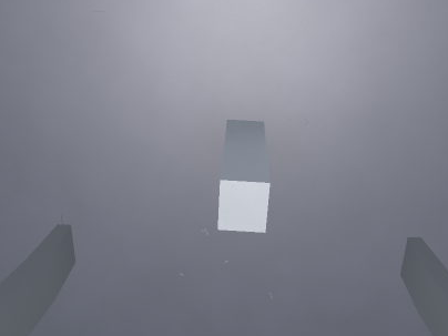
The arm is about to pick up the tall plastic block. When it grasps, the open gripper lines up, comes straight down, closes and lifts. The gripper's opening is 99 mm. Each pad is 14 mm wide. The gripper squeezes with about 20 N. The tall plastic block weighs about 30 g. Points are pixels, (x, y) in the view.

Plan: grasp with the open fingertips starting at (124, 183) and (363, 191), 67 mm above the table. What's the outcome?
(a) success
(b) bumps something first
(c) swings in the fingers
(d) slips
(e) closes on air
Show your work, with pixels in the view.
Way in: clear.
The fingers overlap it by 4 mm from their tips.
Width at the pads: 19 mm
Once gripped, the pads press on it head-on.
Weight: about 30 g
Center of mass: (243, 168), 7 mm horizontally from the middle of where it's gripped
The pads can hold that.
Answer: a
